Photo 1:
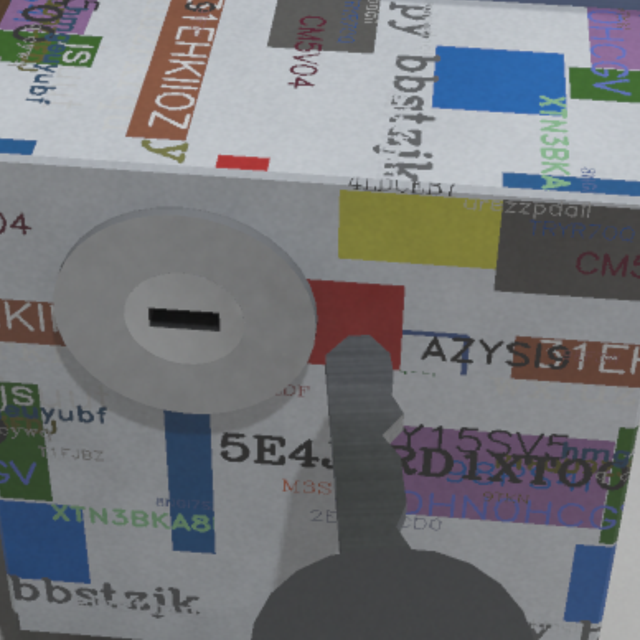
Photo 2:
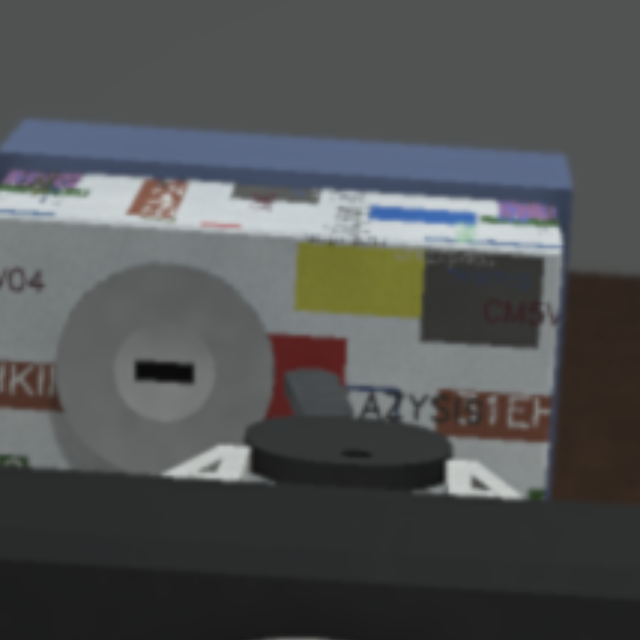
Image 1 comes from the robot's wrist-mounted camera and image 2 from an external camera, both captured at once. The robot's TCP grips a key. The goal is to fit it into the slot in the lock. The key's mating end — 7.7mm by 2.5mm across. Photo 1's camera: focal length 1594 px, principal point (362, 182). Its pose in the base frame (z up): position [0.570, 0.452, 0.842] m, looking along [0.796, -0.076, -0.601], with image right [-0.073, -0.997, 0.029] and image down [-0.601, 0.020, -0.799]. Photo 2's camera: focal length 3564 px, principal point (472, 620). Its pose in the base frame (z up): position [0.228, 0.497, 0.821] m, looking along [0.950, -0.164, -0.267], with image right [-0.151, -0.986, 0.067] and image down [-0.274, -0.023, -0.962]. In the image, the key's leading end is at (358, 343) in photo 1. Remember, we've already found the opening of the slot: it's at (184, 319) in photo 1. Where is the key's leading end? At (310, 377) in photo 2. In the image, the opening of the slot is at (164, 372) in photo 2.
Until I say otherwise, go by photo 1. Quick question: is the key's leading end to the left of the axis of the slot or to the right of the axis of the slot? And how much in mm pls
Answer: right, 19.6 mm
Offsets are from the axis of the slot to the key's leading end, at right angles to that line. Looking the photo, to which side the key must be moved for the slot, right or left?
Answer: Left
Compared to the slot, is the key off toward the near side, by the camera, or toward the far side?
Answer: Toward the near side, 3.9 mm.
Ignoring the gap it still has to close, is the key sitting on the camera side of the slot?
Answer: Yes
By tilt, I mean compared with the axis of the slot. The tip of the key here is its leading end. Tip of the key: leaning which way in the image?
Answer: Left
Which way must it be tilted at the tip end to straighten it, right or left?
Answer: right
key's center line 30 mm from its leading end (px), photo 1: (381, 559)
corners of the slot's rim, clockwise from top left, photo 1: (148, 307), (219, 312), (220, 331), (149, 326)
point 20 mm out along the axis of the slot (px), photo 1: (152, 448)
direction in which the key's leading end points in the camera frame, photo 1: [-0.07, -0.61, 0.79]
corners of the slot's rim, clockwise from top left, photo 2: (135, 359), (194, 363), (193, 384), (134, 380)
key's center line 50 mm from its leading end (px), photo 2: (354, 466)
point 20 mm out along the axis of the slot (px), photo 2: (152, 402)
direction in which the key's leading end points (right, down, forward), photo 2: [-0.15, -0.28, 0.95]
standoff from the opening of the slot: 3.2 mm
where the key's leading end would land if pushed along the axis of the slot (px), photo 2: (311, 373)
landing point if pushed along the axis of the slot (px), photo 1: (360, 324)
